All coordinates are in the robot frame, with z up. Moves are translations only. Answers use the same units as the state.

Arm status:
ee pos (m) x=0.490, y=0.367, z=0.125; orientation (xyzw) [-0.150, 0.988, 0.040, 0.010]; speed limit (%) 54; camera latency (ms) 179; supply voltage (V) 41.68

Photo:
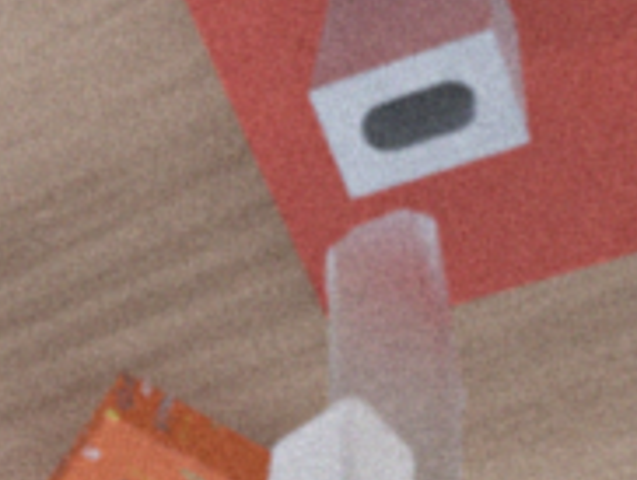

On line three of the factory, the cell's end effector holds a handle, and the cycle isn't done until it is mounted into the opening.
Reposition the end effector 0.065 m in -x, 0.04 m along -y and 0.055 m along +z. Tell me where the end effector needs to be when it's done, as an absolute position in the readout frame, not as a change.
x=0.425, y=0.327, z=0.180
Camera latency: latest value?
179 ms
